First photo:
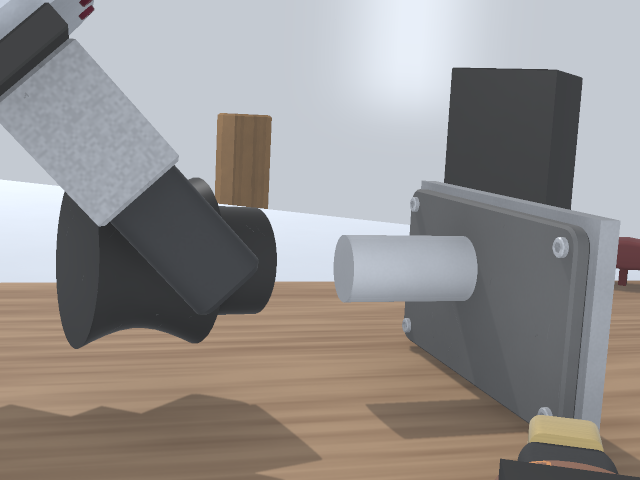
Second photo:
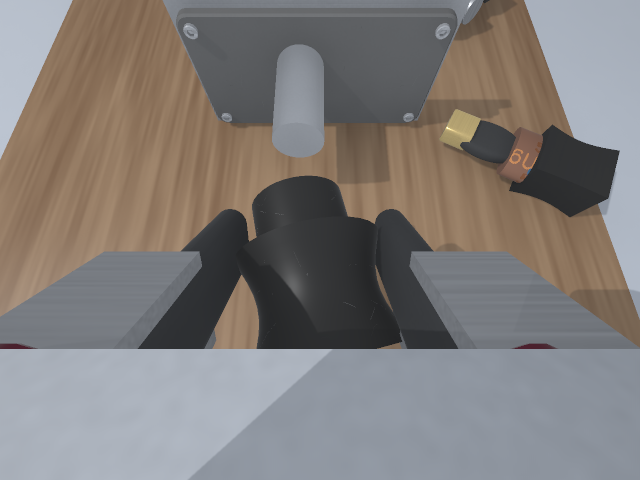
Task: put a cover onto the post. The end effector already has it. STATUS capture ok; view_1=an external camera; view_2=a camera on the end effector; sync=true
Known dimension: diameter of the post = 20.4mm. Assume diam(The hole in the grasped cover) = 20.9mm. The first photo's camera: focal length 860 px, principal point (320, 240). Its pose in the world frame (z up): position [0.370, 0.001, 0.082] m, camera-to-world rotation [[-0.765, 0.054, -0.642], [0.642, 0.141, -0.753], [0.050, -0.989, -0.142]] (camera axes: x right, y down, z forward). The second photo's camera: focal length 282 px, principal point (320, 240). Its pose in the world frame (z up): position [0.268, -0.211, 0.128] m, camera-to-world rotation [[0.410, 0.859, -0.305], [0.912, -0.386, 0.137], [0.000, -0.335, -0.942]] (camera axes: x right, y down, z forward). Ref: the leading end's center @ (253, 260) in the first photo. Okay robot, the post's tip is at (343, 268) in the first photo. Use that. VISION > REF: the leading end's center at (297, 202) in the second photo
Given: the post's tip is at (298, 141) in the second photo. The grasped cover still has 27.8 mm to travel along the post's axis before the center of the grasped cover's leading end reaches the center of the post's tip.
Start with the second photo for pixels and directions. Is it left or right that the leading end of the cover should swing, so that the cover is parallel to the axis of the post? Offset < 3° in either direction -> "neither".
Right
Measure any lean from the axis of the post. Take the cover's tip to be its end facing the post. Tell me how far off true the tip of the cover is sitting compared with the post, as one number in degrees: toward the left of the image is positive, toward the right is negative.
13°
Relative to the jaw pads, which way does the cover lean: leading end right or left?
Left
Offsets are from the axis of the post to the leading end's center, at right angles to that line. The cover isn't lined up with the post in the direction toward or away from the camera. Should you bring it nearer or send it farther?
Farther
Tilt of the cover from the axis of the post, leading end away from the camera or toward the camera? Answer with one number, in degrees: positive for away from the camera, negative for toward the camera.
+4
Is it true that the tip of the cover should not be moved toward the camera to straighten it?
No
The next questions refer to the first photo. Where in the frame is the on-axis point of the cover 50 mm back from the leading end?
(81, 259)
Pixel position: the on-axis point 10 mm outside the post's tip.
(311, 268)
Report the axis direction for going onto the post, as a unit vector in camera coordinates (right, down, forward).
[0.96, 0.01, 0.28]
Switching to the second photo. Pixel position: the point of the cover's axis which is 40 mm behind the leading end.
(323, 316)
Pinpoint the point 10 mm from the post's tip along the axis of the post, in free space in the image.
(297, 163)
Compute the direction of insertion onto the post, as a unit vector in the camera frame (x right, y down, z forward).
[0.00, -0.94, 0.33]
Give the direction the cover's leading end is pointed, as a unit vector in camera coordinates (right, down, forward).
[-0.23, -0.90, 0.37]
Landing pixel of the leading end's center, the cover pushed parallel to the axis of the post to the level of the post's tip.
(299, 137)
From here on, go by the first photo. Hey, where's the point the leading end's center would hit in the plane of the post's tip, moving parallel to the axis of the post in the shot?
(344, 260)
